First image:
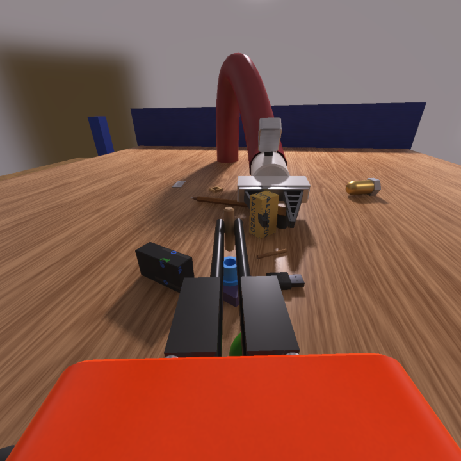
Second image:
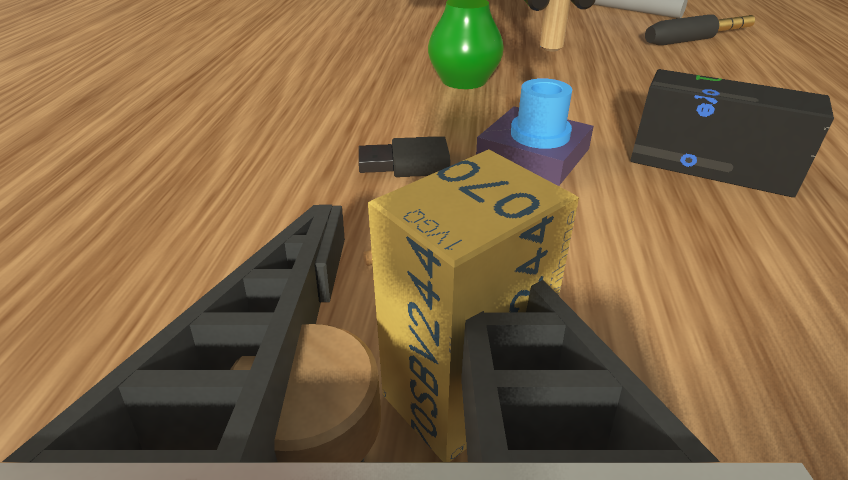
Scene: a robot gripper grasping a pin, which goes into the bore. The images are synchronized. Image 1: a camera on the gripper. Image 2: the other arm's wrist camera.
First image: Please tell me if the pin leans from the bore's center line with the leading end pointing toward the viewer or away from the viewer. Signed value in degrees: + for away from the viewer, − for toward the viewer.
0.2
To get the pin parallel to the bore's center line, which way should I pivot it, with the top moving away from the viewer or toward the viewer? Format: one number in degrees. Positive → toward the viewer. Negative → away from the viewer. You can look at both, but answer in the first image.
-0.2
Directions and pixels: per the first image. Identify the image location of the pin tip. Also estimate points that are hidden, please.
[229, 249]
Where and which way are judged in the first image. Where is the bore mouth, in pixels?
[229, 262]
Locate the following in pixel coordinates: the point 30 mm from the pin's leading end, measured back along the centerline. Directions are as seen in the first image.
[229, 215]
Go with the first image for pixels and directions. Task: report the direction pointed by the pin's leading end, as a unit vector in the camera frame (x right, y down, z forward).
[0.02, 0.88, 0.47]
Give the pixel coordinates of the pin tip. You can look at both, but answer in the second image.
[551, 48]
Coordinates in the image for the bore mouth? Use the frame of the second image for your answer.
[546, 87]
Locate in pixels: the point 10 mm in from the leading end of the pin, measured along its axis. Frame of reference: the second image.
[555, 16]
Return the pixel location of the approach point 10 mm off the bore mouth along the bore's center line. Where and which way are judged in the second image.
[550, 58]
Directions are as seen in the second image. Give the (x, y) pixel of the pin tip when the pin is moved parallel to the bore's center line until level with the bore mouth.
[545, 86]
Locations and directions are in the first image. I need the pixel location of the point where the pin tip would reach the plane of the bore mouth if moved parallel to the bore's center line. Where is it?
[230, 262]
